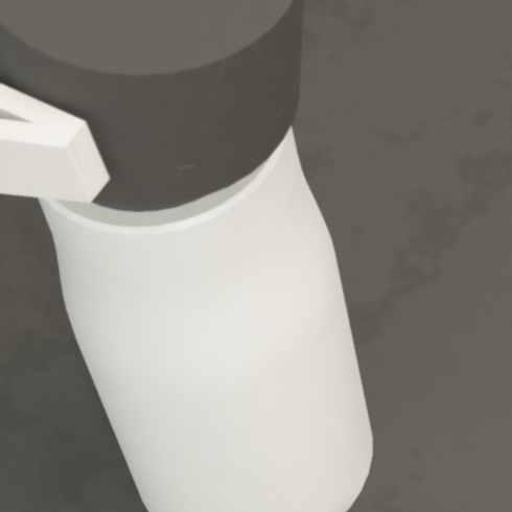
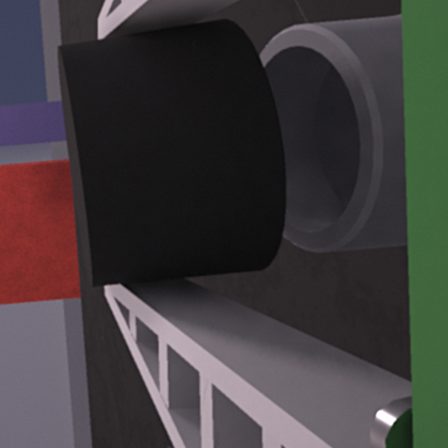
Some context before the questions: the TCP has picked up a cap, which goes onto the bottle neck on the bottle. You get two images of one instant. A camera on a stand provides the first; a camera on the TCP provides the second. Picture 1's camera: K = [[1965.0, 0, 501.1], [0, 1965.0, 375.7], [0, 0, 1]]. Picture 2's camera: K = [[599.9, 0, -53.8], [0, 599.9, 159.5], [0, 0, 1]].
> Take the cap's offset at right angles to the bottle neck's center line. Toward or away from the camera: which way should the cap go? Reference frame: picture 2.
Toward the camera
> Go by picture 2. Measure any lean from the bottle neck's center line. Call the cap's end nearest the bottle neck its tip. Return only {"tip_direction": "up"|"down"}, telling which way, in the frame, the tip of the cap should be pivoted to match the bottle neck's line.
{"tip_direction": "down"}
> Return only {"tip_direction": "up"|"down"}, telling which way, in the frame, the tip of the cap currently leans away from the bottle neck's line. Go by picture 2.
{"tip_direction": "up"}
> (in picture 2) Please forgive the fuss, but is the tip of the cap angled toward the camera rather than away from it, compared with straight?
Yes
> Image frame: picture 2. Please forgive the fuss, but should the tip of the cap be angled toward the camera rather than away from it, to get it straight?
No
